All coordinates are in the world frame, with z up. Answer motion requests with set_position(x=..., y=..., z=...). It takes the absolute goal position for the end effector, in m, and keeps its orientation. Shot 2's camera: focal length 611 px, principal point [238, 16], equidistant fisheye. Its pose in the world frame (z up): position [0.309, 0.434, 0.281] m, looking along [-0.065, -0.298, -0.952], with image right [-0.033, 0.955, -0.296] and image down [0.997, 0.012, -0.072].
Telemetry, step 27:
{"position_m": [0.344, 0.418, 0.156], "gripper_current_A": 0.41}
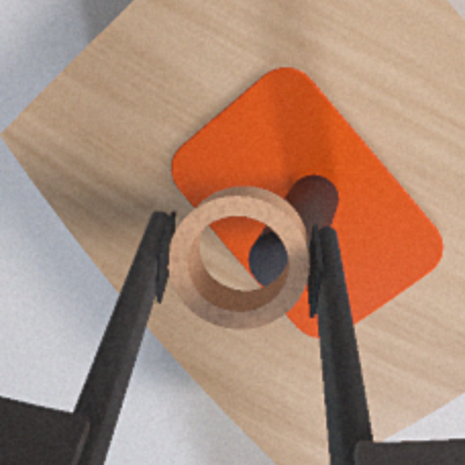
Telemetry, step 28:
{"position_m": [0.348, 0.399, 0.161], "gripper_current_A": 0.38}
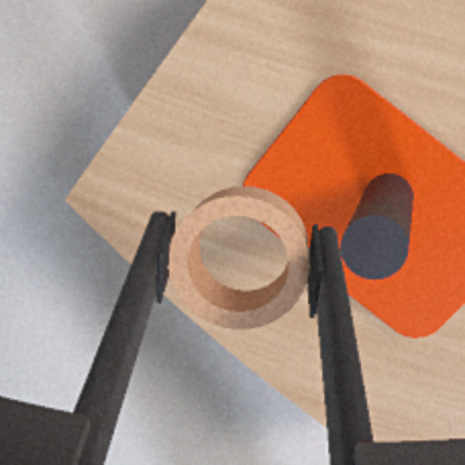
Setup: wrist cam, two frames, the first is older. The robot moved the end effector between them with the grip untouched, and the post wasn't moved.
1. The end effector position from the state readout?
[0.348, 0.399, 0.161]

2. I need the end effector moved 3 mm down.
set_position(x=0.348, y=0.399, z=0.158)

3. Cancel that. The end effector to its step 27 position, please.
set_position(x=0.344, y=0.418, z=0.156)

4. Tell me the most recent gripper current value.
0.38 A
